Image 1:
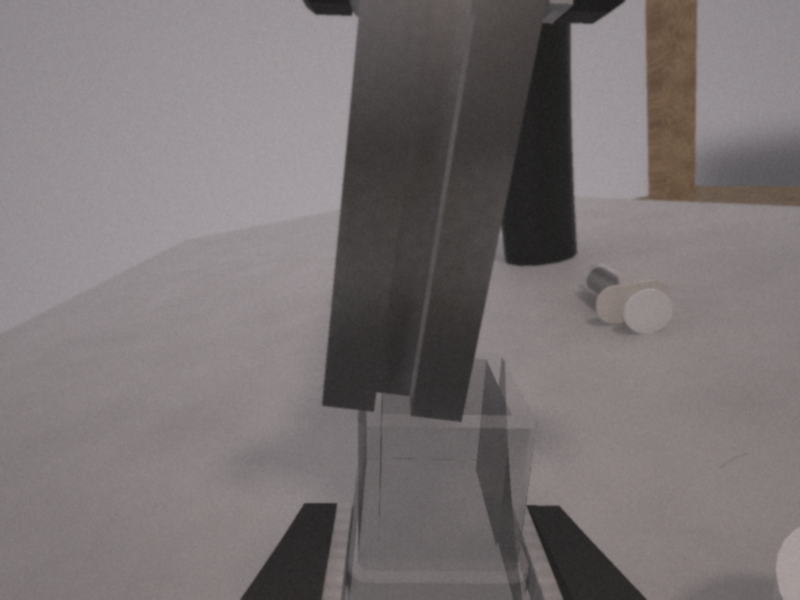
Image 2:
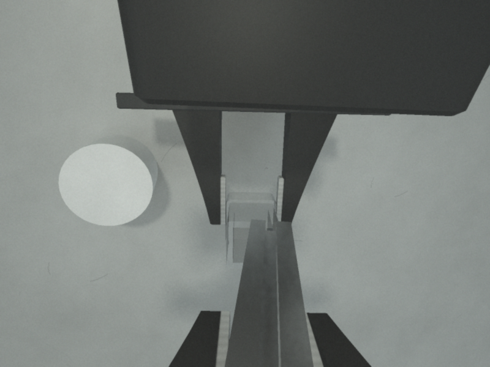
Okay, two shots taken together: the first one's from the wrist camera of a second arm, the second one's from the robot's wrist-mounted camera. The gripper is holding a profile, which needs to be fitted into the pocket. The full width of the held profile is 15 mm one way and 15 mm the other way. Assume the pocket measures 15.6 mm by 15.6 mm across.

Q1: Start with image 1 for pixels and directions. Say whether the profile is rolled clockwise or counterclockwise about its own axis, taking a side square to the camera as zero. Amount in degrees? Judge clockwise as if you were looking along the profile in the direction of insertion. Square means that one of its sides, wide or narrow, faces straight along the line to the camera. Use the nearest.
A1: counterclockwise, 3 degrees
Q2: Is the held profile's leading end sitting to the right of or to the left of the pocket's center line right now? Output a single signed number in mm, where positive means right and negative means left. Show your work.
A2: Leading end at [392, 380], pocket at [440, 382]
Gap along the axis ≈ 2.7 mm
Pushed straight in, it lands at [392, 400]
Its miss has a component of 46.9 px left
Scale that way ≈ 7.74 px/mm
Offset = 46.9 / 7.74 = 6.1 mm
Answer: -6.1
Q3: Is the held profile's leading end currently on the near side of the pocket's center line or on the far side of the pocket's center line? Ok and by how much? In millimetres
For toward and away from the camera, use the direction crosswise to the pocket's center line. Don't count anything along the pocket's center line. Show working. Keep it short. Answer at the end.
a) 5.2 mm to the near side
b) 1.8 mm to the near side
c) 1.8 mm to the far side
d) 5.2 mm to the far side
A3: Image 1: leading end at [392, 380], pocket at [440, 382]
Image 2: leading end at [269, 238], pocket at [252, 245]
Let g be the gap along the axis, d the offset away from image 1's camera, and s the offset to the right in image 1
s ≈ -6.1 mm
In image 1 it looks -0.2 mm out along the axis: 0.88 g + 0.47 d + 0.03 s = -0.2
In image 2 it looks -2.2 mm out along the axis: 0.49 g + 0.86 d - 0.15 s = -2.2
Solving: g = 2.8 mm, d = -5.2 mm
Answer: a
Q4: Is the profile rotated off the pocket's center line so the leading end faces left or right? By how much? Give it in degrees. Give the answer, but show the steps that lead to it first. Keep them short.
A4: Leading end at [392, 380]
30 mm back along its center line: [430, 119]
If it were straight, that would be at [399, 116]
The difference has a component of 31.4 px right
At about 9.78 px/mm, that's 31.4 / 9.78 = 3.2 mm
Its tail end leans asin(3.2 / 30) = 6° that way, so its leading end points left
Answer: left, 6 degrees
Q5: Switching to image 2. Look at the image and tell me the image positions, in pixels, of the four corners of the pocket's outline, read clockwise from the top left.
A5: [233, 227], [273, 228], [270, 263], [232, 262]
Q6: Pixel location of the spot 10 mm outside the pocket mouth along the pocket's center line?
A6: [253, 259]
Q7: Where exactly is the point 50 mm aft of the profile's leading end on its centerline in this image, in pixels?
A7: [267, 351]
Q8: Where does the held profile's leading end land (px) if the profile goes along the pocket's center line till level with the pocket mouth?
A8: [269, 235]
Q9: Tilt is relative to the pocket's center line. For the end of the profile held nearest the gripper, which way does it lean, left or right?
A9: left
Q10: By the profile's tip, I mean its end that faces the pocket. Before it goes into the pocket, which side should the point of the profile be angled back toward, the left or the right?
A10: It should be angled back toward the left.
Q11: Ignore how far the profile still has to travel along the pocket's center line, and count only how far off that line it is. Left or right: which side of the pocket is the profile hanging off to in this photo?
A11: right
